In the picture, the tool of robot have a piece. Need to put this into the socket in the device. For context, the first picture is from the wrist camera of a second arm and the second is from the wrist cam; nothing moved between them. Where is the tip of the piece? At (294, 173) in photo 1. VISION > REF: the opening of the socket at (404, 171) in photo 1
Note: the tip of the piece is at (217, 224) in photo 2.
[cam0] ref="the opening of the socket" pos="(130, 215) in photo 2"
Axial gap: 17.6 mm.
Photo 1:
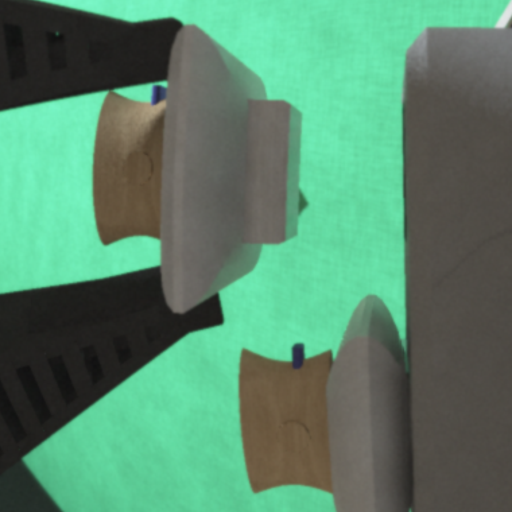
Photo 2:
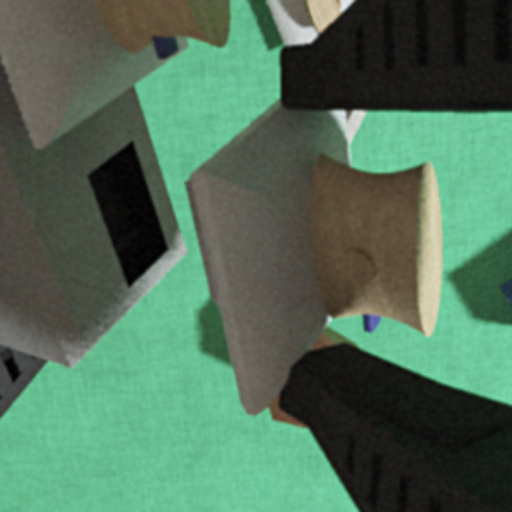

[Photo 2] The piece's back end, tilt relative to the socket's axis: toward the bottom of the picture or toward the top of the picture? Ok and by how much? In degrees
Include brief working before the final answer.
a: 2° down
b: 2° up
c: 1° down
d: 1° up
Tip at (217, 224)
30 mm back along its center line: (405, 251)
If it were straight, that would be at (403, 242)
The difference has a component of 9.1 px toward the bottom of the picture
At about 7.54 px/mm, that's 9.1 / 7.54 = 1.2 mm
Its back end leans asin(1.2 / 30) = 2° that way, so its tip points toward the top of the picture
=> a
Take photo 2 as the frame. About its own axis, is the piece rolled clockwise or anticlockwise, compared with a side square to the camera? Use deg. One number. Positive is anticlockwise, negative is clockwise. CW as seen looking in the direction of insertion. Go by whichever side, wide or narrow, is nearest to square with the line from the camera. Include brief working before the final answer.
Across its tip, its midline runs from (205, 163) to (229, 279)
Square to the camera, that would run from (228, 157) to (207, 290)
So it's rolled about 35° anticlockwise
=> 35
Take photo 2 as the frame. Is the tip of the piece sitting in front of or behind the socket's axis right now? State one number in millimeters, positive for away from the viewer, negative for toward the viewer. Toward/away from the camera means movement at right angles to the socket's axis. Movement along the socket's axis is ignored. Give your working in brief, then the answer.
Photo 2: tip at (217, 224), socket at (130, 215)
Photo 1: tip at (294, 173), socket at (404, 171)
Let g be the gap along the axis, d the offset away from photo 2's camera, and s the offset downward in photo 2
s ≈ -0.1 mm
In photo 2 it looks 13.4 mm out along the axis: 0.75 g + 0.66 d = 13.4
In photo 1 it looks 17.6 mm out along the axis: 1.0 g + 0.02 d - 0.01 s = 17.6
Solving: g = 17.6 mm, d = 0.3 mm
=> 0.3
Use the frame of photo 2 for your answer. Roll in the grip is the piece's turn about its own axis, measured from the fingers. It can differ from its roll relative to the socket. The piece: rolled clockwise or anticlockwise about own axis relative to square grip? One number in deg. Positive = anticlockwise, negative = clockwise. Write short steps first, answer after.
Across its tip, its midline runs from (205, 163) to (229, 279)
Square in the fingers, that would run from (219, 156) to (215, 289)
So it's rolled about 22° anticlockwise
=> 22
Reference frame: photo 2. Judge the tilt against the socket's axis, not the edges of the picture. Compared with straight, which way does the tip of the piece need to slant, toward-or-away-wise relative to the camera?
Away from the camera
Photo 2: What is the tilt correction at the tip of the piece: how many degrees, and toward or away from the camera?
2° away from the camera
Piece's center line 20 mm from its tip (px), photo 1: (177, 169)
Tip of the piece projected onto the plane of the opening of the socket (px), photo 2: (131, 214)
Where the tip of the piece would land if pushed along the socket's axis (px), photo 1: (404, 171)
